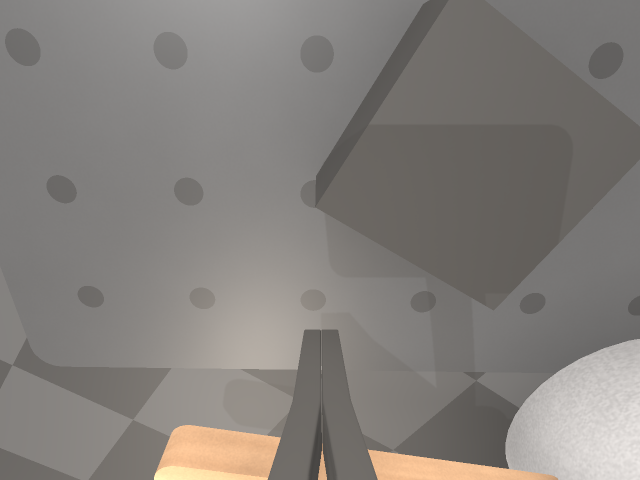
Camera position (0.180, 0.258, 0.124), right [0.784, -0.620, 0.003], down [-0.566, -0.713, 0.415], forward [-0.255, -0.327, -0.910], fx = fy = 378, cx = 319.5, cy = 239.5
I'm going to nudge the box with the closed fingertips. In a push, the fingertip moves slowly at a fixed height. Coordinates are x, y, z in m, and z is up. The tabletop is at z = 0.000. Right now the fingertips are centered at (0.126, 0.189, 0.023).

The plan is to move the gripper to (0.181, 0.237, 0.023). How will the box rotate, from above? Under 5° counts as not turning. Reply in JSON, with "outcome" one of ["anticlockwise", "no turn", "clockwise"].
{"outcome": "clockwise"}
